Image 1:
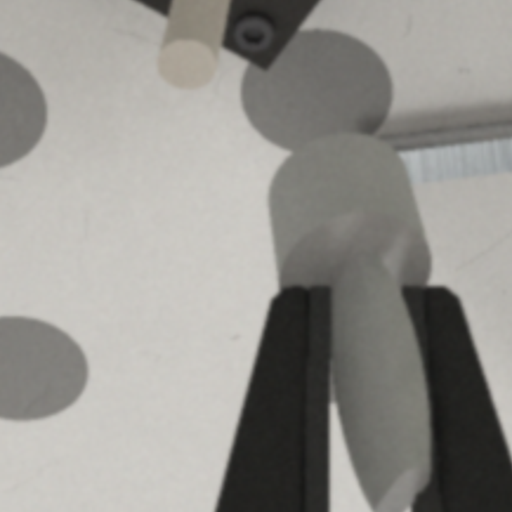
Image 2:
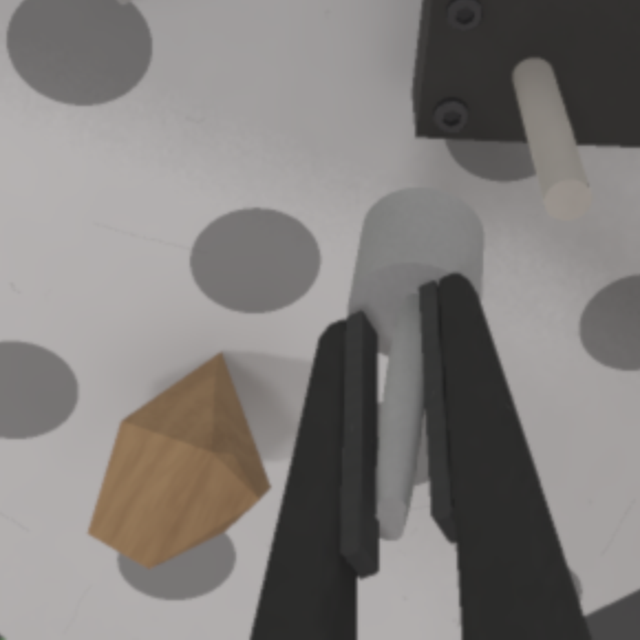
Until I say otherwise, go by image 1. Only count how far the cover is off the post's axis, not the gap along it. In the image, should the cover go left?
Yes
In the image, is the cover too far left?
No
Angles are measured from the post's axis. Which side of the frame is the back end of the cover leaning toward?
Right
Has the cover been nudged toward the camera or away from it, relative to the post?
Away from it
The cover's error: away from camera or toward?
Away from the camera.
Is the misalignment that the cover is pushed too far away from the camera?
Yes
